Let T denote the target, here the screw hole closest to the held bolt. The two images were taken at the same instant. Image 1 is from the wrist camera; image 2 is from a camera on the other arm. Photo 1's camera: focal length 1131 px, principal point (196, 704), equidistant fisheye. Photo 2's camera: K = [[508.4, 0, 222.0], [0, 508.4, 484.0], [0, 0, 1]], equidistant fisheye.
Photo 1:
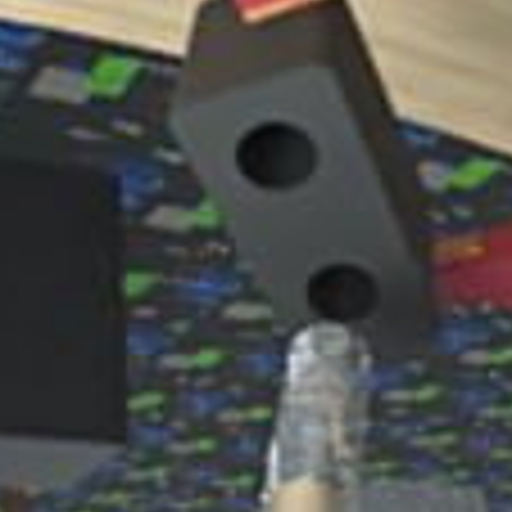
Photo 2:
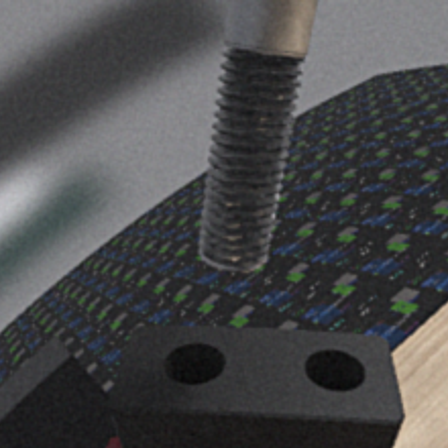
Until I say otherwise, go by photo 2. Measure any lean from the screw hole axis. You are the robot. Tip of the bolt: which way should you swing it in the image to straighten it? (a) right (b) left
a

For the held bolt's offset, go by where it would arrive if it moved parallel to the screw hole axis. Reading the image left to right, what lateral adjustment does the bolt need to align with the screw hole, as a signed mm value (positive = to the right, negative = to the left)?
-8.0 mm

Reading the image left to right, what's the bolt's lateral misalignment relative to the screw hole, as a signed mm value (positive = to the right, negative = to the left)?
+8.0 mm

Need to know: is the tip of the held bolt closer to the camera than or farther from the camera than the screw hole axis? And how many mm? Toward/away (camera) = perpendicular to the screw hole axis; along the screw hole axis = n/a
Closer, 1.9 mm

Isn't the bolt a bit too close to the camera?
Yes
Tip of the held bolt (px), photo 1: (329, 356)
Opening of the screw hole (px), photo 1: (342, 293)
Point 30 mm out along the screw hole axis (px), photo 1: (342, 411)
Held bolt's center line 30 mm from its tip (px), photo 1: (313, 482)
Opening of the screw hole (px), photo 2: (194, 362)
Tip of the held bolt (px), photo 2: (232, 256)
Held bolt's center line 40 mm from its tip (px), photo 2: (269, 23)
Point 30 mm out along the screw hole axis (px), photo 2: (184, 234)
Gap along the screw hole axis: 26.4 mm
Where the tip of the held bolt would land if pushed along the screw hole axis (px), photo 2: (233, 367)
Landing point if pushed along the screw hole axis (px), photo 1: (331, 256)

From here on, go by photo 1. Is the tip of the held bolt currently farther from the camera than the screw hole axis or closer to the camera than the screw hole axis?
Closer

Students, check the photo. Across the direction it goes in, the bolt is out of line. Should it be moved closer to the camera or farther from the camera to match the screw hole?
Farther
